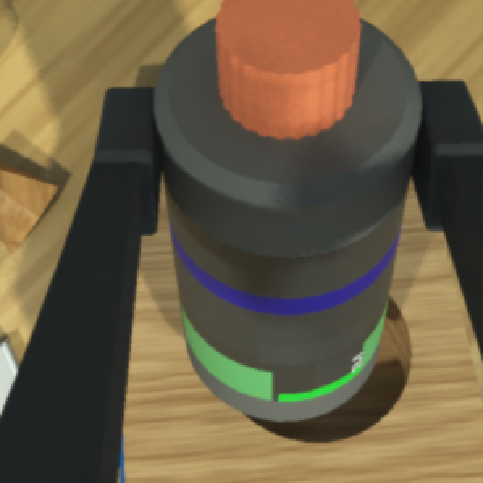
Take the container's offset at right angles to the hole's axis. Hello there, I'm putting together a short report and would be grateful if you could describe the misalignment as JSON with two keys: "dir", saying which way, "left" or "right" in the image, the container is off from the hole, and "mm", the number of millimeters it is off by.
{"dir": "left", "mm": 5}

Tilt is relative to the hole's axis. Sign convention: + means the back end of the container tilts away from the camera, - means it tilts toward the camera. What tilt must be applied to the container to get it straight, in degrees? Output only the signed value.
-4
